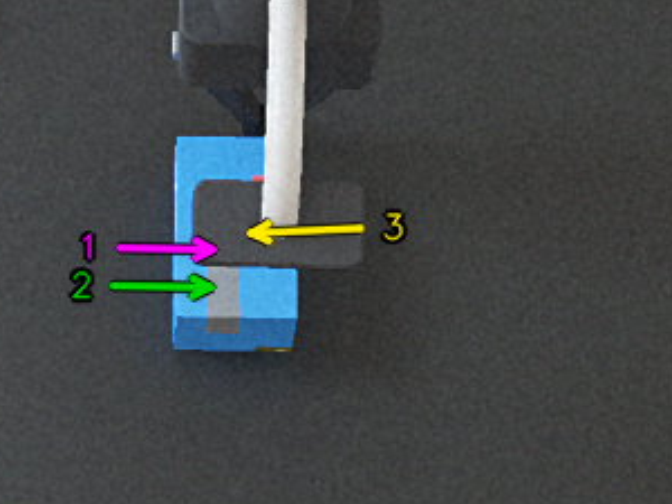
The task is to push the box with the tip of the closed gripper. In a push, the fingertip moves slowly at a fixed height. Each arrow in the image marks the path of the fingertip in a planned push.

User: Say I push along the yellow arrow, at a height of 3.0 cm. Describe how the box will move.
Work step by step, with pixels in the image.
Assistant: The push goes from [360, 228] to [251, 233].
In the image, it goes mostly left.
The center of mass is at [233, 243]. Projected to the push's height, it's at [235, 232].
The push's line passes through the center of mass.
Pushing left, through the center of mass, slides it with almost no turn.
Answer: It slides along with almost no turn.
